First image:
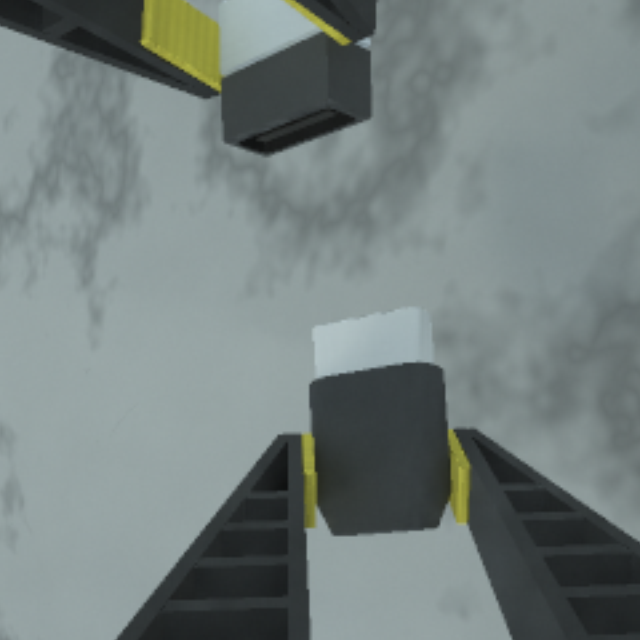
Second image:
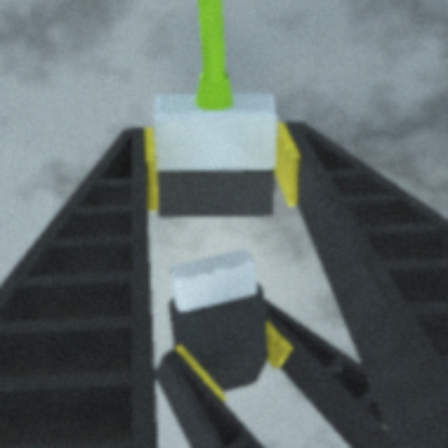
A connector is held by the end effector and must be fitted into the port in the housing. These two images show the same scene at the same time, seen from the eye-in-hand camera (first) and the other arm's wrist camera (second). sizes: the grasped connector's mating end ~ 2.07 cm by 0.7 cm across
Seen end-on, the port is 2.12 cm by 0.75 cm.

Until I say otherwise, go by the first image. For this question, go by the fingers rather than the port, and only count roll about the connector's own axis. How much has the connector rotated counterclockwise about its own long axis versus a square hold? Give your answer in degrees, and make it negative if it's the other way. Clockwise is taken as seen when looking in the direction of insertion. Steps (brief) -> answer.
Across its tip, its midline runs from (319, 330) to (425, 309)
Square in the fingers, that would run from (312, 323) to (429, 317)
So it's rolled about 29° counterclockwise
Answer: 29
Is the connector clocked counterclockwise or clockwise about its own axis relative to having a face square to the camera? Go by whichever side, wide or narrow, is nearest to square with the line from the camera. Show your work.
Across its tip, its midline runs from (319, 330) to (425, 309)
Square to the camera, that would run from (312, 324) to (429, 316)
So it's rolled about 24° counterclockwise
Answer: counterclockwise
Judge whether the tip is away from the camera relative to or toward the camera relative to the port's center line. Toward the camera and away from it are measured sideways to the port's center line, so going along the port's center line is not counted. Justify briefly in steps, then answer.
The first image: tip at (371, 320), port at (295, 132)
The second image: tip at (211, 263), port at (214, 204)
Let g be the gap along the axis, d the offset away from the first image's camera, and s the offset to the right in the first image
s ≈ 11.8 mm
In the first image it looks 31.4 mm out along the axis: 0.94 g + 0.35 d - 0.01 s = 31.4
In the second image it looks 14.6 mm out along the axis: 0.84 g - 0.39 d - 0.37 s = 14.6
Solving: g = 28.7 mm, d = 13.1 mm
Answer: away
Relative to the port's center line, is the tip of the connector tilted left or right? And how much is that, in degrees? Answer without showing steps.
left, 2°
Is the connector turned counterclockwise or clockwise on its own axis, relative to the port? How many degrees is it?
clockwise, 15°
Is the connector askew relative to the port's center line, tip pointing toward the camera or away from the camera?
away
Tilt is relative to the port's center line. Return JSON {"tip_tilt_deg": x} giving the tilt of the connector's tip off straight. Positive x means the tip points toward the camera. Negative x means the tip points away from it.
{"tip_tilt_deg": -6}
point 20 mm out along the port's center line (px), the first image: (299, 255)
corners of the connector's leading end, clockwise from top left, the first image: (310, 326), (417, 305), (433, 314), (328, 334)
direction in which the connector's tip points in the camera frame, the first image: [-0.06, -0.99, 0.11]
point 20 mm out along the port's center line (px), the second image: (214, 279)
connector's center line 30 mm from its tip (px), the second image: (222, 358)
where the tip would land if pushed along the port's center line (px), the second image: (211, 163)
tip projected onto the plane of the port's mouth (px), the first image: (366, 157)
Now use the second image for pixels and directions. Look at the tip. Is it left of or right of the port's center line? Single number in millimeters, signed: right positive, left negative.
-0.6
